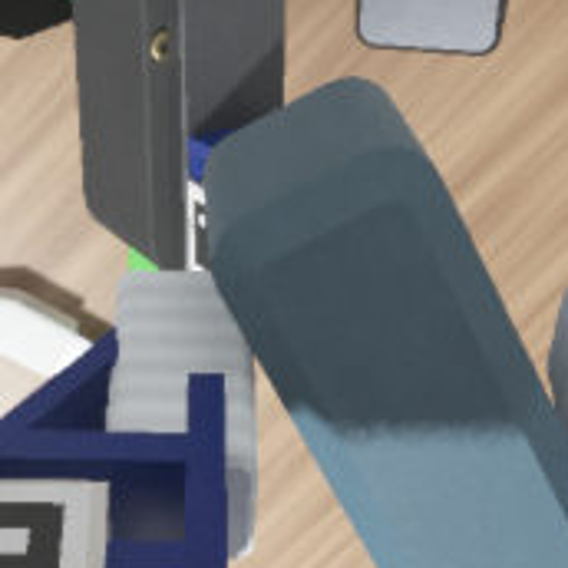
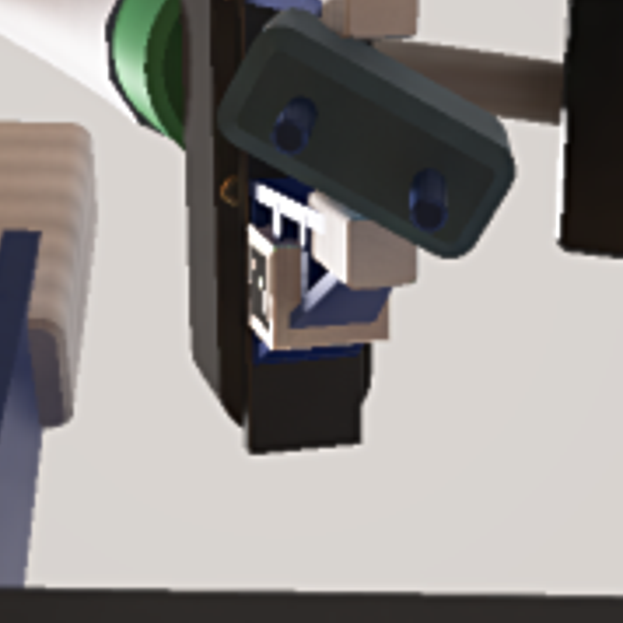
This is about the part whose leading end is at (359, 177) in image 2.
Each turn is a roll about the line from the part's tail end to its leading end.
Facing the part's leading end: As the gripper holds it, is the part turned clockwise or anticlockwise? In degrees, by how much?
30° clockwise
